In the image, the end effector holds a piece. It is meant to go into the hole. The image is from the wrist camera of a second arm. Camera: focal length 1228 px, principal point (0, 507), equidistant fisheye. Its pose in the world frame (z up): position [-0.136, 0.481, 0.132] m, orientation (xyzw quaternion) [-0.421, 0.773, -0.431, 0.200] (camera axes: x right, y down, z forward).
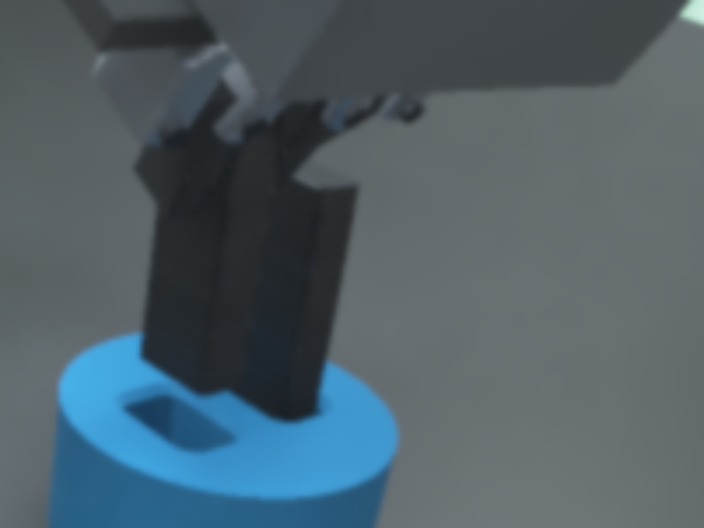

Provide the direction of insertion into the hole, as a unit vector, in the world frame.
[0.00, 0.00, -1.00]
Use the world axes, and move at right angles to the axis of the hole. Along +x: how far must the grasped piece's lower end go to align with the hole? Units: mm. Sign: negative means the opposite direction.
-0.2
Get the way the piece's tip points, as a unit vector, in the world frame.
[0.00, 0.00, -1.00]
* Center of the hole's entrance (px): (180, 415)
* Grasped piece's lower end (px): (189, 371)
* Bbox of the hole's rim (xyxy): [116, 384, 245, 450]
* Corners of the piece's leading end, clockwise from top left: (134, 356), (179, 345), (245, 387), (200, 400)
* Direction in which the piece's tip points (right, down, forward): [-0.05, 0.83, 0.55]
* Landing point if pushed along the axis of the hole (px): (183, 414)
